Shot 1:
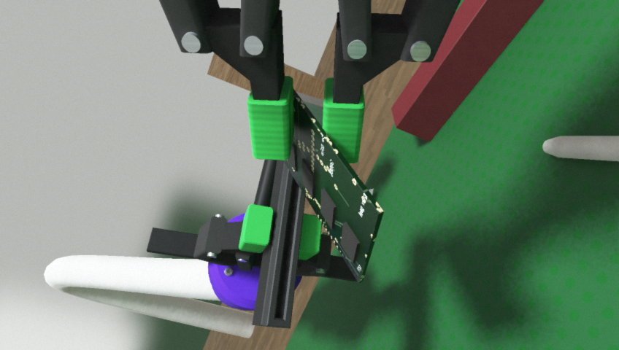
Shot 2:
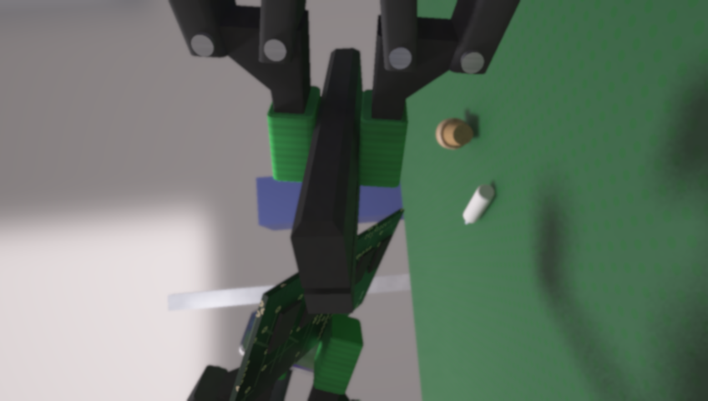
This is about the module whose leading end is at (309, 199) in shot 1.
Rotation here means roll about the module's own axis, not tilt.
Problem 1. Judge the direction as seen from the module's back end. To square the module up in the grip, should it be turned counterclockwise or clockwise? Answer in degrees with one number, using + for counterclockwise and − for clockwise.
-31

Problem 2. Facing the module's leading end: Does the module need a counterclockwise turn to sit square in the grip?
Yes

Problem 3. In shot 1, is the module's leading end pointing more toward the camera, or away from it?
Away
